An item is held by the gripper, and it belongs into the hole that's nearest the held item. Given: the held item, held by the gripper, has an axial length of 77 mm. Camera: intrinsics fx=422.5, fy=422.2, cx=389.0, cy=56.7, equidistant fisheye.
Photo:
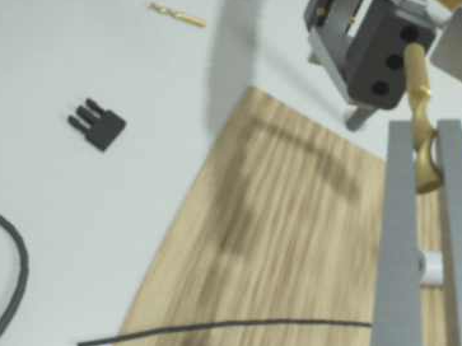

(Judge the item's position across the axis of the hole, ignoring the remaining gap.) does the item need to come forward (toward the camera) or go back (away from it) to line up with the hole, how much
back, 1.8 mm

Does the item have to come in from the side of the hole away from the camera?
No

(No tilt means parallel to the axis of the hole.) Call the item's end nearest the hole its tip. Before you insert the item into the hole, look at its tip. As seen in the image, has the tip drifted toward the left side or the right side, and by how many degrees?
The right side, 6 degrees

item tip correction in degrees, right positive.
-6
